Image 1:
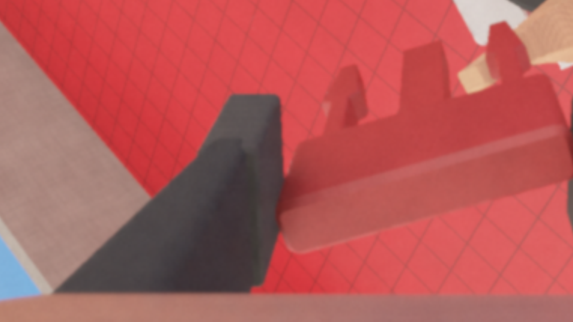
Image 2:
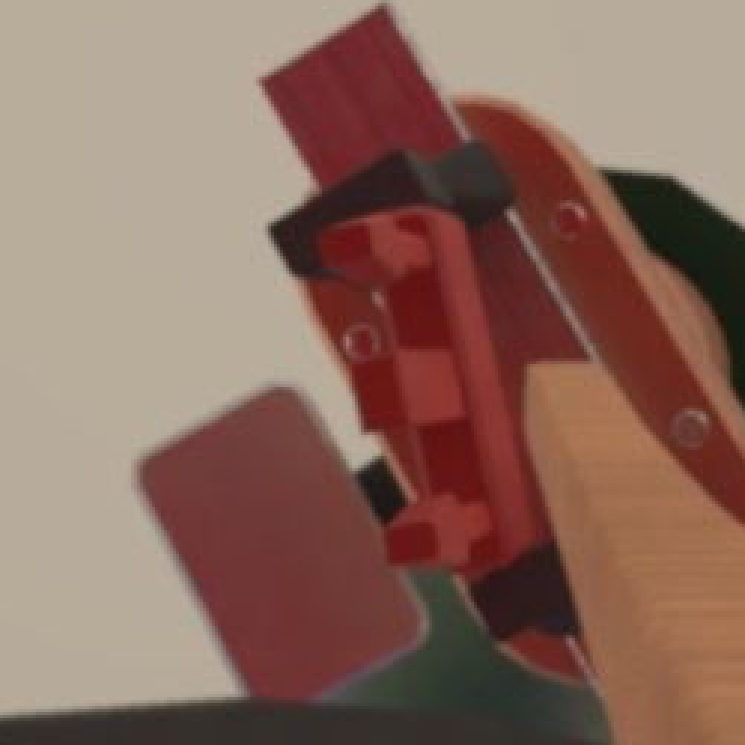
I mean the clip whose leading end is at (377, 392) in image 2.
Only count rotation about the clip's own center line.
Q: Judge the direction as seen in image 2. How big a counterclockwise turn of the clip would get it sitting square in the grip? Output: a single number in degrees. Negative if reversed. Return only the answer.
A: 17
